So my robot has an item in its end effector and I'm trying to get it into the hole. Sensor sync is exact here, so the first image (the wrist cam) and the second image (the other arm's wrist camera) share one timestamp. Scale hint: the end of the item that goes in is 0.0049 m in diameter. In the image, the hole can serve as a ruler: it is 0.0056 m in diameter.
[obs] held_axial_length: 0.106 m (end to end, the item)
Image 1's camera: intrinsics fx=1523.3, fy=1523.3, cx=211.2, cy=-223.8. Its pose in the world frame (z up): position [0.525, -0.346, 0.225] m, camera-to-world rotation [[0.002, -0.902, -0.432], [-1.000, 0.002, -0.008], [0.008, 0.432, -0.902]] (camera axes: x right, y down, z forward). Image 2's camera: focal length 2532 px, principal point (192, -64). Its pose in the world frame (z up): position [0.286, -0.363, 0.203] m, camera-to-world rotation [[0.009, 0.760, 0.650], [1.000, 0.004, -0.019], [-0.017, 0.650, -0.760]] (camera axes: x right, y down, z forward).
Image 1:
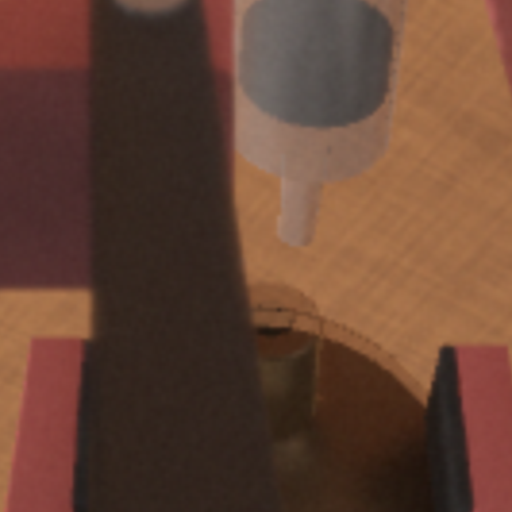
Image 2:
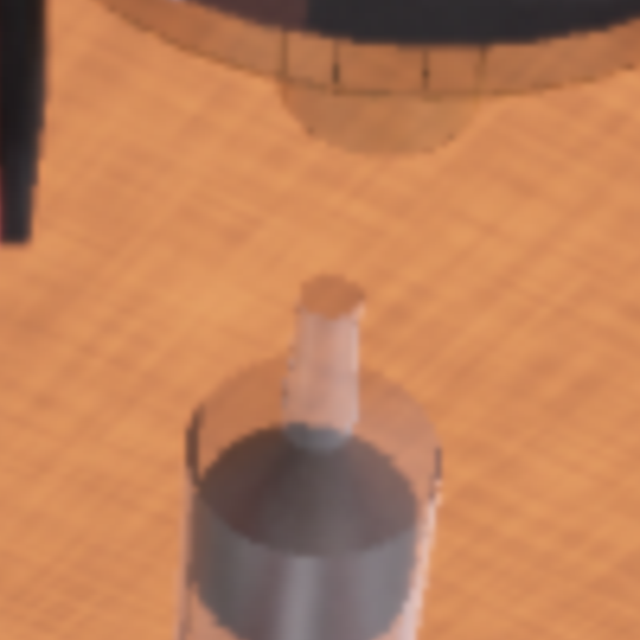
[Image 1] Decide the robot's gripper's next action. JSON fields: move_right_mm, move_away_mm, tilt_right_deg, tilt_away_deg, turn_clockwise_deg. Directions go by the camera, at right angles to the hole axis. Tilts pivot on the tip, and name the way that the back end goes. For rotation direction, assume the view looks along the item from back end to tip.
{"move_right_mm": -2.6, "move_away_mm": 2.6, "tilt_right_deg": -2, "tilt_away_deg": 1, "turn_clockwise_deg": 0}

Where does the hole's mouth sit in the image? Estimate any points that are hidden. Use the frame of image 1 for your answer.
(269, 318)

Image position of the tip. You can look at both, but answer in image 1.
(297, 234)

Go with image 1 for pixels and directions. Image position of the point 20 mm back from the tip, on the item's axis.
(311, 89)

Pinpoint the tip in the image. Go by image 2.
(330, 296)

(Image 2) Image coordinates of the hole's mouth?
(379, 90)

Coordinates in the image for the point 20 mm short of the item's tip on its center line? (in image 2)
(308, 498)

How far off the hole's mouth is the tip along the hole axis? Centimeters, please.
1.53 cm

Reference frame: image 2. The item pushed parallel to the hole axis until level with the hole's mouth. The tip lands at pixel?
(342, 122)

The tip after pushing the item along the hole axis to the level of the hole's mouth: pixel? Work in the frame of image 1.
(290, 337)
